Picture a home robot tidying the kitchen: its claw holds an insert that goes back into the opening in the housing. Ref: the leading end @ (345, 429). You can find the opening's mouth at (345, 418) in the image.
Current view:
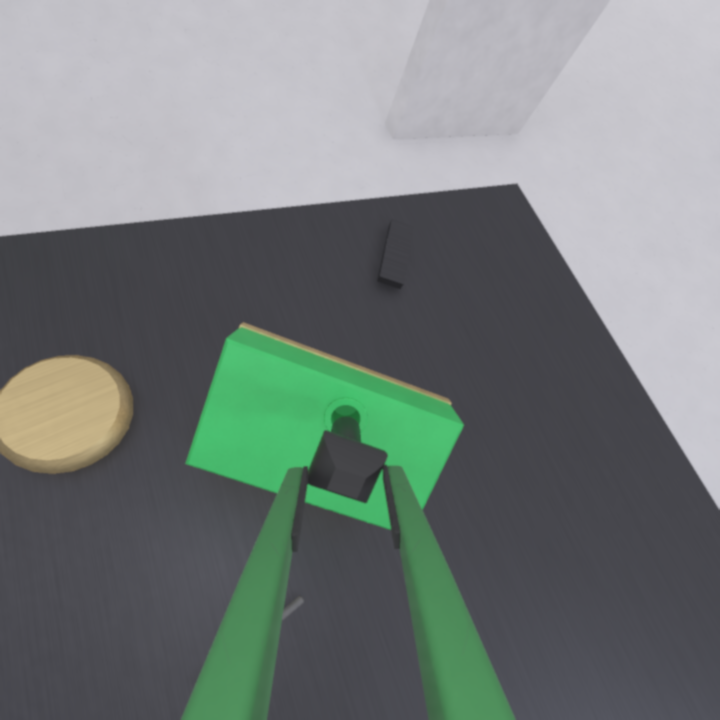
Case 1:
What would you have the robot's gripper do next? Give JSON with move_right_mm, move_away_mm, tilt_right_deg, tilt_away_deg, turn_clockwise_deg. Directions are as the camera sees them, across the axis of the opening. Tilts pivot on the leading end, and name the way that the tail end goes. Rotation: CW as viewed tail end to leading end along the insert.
{"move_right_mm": 0.1, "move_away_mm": -0.1, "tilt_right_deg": 0, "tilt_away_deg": 0, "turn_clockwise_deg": 0}
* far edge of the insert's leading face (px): (345, 441)
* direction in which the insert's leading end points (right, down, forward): [-0.04, -0.26, 0.97]
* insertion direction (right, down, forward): [-0.04, -0.26, 0.97]
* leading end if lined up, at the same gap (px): (345, 428)
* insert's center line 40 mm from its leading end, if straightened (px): (346, 474)
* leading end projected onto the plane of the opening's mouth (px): (345, 419)
